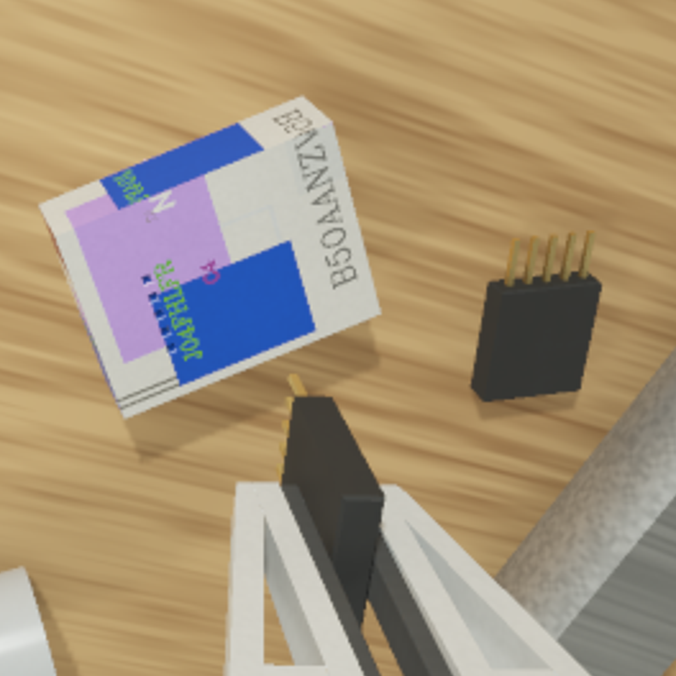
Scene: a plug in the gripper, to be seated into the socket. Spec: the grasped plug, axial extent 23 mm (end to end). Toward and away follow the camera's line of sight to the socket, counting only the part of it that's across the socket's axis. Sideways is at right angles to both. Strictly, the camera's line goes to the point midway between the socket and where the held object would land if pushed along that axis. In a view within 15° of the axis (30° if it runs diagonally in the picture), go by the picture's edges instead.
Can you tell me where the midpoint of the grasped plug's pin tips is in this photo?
[286, 422]
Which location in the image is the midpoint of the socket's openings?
[159, 314]
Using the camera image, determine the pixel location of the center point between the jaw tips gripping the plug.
[314, 502]
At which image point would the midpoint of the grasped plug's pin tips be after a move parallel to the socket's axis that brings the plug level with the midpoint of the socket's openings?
[196, 291]
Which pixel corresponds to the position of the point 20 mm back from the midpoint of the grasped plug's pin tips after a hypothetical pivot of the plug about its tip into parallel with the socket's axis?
[376, 555]
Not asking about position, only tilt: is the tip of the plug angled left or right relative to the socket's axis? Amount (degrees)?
Right, 5.7°
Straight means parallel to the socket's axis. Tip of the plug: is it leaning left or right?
Right.
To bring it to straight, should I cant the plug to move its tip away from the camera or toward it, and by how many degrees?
Tip toward the camera, 7.7°
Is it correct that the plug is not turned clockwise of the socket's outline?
No
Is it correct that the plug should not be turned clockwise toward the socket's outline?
Yes
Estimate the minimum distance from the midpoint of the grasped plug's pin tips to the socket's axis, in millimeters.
5.0 mm
